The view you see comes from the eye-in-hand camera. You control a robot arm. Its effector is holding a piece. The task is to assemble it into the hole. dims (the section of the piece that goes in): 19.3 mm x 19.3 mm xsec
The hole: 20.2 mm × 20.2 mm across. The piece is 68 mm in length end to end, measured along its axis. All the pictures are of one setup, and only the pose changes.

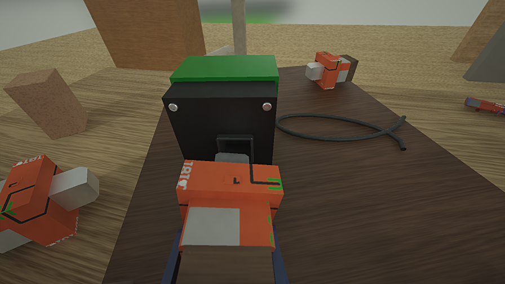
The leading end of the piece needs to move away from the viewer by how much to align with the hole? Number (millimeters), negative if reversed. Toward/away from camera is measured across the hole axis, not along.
0.1

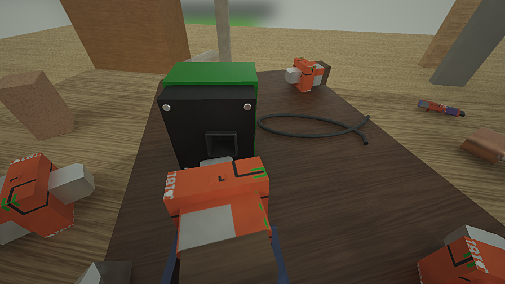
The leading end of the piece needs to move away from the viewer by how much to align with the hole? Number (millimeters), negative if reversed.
6.5
